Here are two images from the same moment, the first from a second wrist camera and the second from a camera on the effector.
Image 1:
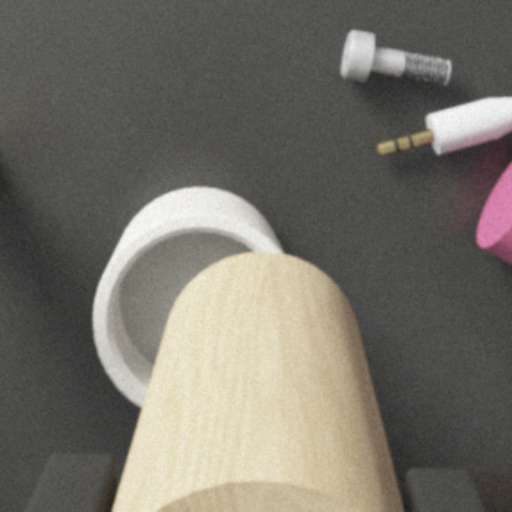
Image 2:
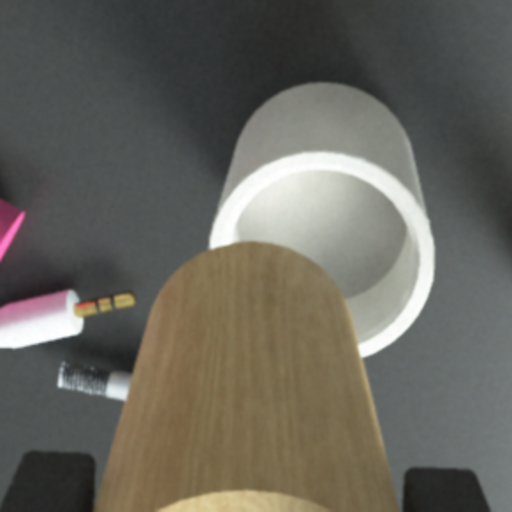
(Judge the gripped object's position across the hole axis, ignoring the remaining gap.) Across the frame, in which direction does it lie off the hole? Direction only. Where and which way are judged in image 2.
left
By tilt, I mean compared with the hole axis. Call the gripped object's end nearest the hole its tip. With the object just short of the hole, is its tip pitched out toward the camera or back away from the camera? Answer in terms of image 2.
Back away from the camera
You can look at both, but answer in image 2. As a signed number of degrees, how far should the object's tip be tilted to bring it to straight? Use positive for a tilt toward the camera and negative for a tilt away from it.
+6.3°
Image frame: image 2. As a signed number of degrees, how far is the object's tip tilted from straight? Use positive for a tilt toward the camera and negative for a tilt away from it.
-6.3°
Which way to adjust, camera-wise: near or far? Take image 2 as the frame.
Near.
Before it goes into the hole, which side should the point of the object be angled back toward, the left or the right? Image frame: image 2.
It should be angled back toward the right.
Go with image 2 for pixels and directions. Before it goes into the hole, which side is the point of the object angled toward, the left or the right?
It's angled toward the left.
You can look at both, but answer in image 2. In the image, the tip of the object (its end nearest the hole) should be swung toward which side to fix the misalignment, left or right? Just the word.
right
